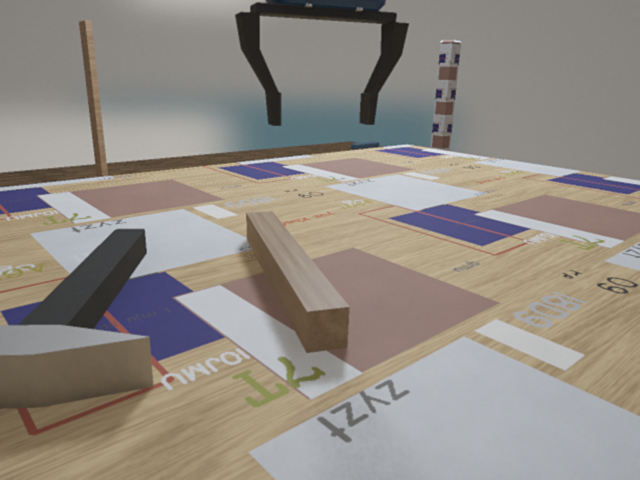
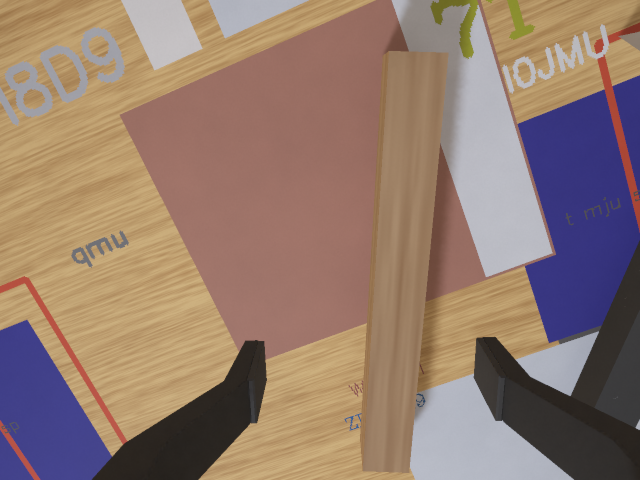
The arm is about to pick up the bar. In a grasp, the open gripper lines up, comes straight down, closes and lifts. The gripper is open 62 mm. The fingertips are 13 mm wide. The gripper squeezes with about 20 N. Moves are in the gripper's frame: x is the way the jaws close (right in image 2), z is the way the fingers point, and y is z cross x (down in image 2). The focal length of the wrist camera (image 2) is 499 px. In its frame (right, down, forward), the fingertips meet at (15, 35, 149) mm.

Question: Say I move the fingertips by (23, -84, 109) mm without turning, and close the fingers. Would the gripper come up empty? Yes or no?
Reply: No
